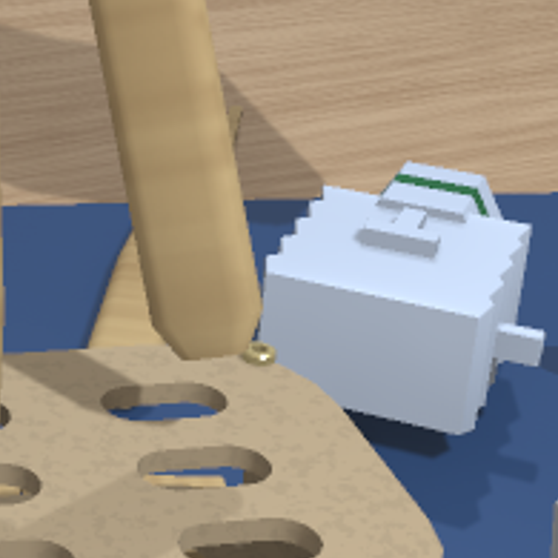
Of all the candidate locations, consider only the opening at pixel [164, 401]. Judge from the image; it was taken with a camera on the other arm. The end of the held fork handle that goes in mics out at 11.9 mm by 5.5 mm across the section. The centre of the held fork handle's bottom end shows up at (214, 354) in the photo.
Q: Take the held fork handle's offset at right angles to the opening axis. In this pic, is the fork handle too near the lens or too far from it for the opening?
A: Too near
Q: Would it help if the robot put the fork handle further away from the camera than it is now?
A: Yes
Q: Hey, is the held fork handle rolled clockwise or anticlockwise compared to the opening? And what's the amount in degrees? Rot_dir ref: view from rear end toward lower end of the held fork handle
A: Clockwise, 31 degrees
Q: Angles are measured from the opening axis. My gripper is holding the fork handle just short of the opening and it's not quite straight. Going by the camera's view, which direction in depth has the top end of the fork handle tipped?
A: Away from the camera
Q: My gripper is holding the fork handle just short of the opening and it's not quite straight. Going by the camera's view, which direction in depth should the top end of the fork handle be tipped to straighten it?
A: Toward the camera
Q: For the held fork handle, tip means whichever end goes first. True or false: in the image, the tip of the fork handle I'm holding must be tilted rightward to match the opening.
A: False
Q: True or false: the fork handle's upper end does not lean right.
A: true
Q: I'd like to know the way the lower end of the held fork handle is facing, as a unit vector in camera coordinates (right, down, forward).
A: [0.20, 0.98, 0.10]
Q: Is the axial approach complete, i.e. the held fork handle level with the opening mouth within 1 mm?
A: No
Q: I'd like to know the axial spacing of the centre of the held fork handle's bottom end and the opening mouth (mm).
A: 11.0 mm
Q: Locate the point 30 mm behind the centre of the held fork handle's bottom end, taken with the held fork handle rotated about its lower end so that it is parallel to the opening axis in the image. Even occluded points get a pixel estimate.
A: (240, 81)
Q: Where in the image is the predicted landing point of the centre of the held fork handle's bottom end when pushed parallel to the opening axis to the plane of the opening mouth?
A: (205, 446)
